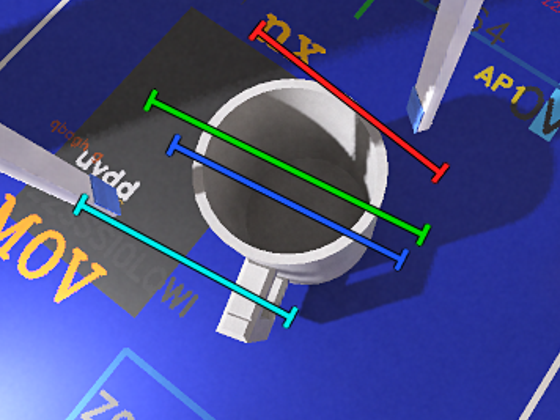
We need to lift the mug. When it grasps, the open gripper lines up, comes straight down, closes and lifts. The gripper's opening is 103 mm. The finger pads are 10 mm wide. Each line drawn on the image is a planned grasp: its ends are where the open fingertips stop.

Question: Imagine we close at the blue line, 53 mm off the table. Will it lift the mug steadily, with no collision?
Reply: Yes
